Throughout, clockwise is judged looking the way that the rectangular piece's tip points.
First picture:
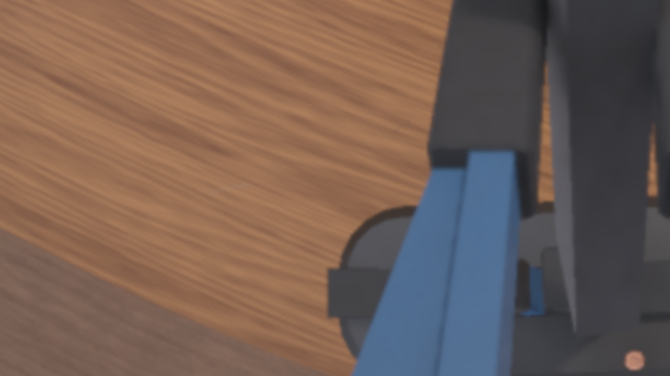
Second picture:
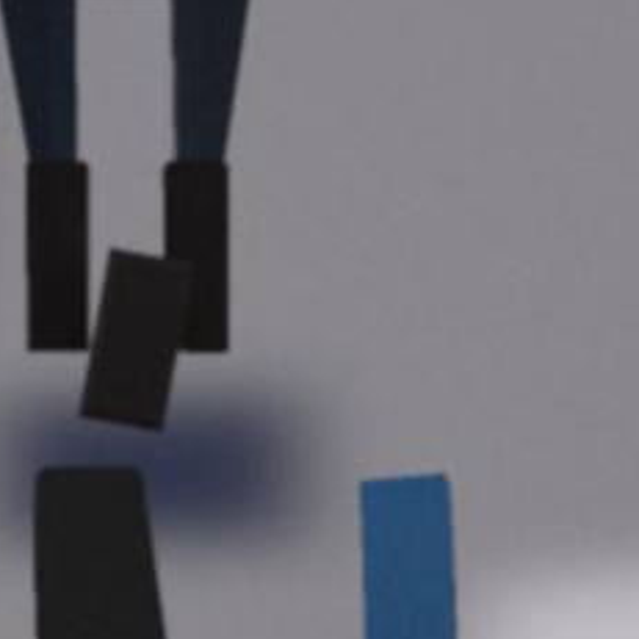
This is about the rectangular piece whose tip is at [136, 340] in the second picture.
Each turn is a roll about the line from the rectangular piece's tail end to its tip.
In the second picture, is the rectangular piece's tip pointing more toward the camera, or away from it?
toward
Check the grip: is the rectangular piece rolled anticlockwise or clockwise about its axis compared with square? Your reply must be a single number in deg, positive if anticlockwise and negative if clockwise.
10.6
